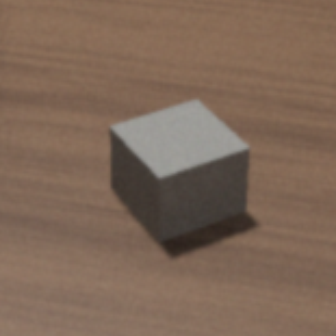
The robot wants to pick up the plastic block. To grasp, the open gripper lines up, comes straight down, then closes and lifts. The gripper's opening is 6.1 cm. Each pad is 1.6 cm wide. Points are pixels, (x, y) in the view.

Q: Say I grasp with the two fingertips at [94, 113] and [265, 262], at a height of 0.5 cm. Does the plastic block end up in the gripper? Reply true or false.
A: true
